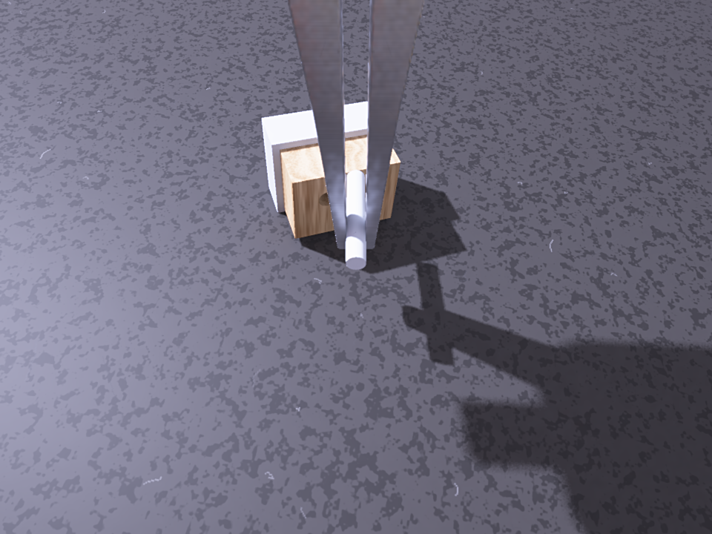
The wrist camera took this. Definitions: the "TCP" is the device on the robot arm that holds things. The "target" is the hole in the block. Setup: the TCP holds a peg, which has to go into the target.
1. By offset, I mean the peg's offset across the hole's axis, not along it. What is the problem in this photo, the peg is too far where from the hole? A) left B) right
B

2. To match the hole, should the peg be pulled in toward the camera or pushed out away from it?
Pushed out

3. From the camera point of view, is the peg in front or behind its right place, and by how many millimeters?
In front, 6.2 mm

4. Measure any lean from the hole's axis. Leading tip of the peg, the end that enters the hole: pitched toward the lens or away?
Away

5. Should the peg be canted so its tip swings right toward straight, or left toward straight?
Left
